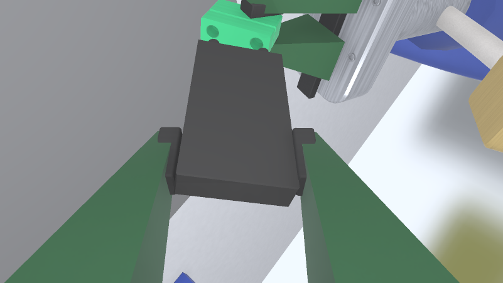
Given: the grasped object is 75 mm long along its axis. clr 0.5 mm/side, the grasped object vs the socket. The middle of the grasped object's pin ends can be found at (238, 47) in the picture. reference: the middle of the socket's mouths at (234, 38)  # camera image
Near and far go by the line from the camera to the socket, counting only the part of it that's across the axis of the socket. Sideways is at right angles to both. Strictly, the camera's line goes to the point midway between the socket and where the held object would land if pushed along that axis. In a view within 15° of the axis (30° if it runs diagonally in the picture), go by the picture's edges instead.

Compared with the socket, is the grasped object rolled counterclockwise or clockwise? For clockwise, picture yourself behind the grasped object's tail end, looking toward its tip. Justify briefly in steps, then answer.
Across its tip, its midline runs from (207, 42) to (268, 52)
Matched to the socket, that would run from (207, 44) to (268, 50)
So it's rolled about 6° clockwise
Answer: Clockwise

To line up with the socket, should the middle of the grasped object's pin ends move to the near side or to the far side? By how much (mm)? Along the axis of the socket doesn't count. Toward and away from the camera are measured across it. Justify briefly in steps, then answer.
Tip at (238, 47), socket at (234, 38)
Gap along the axis ≈ 10.3 mm
Pushed straight in, it lands at (245, 36)
Its miss has a component of 7.9 px to the near side
Scale that way ≈ 1.79 px/mm
Offset = 7.9 / 1.79 = 4.4 mm
Answer: Far side, 4.4 mm

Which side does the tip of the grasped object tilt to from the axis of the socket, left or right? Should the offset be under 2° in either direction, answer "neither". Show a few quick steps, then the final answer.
Tip at (238, 47)
50 mm back along its center line: (236, 129)
If it were straight, that would be at (190, 118)
The difference has a component of 44.0 px right
At about 2.88 px/mm, that's 44.0 / 2.88 = 15.3 mm
Its tail end leans asin(15.3 / 50) = 18° that way, so its tip points left
Answer: Left

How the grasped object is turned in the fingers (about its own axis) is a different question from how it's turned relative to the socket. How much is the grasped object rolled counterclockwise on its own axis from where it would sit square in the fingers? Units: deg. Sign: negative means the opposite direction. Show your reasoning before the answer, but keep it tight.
Across its tip, its midline runs from (207, 42) to (268, 52)
Square in the fingers, that would run from (207, 47) to (269, 47)
So it's rolled about 11° clockwise
Answer: -11

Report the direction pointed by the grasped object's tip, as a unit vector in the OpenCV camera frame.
[0.01, -0.72, 0.69]

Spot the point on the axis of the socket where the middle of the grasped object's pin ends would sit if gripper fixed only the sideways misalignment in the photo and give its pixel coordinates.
(226, 48)
